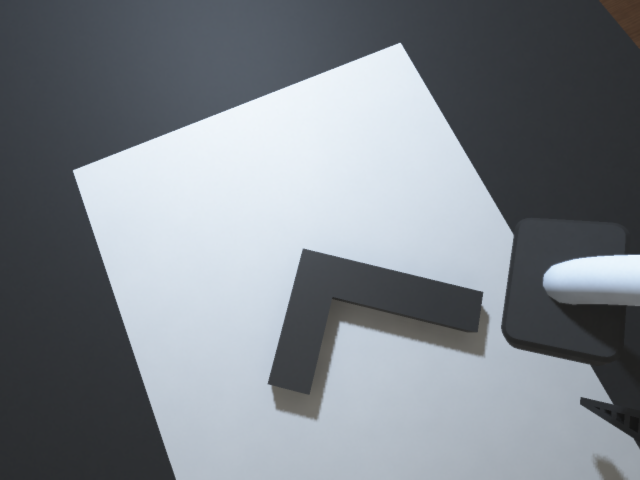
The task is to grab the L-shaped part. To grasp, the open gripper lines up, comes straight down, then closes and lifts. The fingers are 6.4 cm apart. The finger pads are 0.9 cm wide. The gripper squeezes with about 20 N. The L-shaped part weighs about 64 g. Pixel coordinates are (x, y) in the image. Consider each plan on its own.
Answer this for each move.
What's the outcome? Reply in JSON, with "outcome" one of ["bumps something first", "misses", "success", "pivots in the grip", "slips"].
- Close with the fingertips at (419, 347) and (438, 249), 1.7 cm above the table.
{"outcome": "misses"}
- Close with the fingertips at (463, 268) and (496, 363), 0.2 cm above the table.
{"outcome": "slips"}
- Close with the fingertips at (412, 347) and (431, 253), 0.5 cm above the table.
{"outcome": "success"}
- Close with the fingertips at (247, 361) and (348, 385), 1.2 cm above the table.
{"outcome": "success"}
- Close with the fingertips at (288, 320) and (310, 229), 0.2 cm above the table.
{"outcome": "bumps something first"}
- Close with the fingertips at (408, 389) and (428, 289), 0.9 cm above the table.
{"outcome": "bumps something first"}
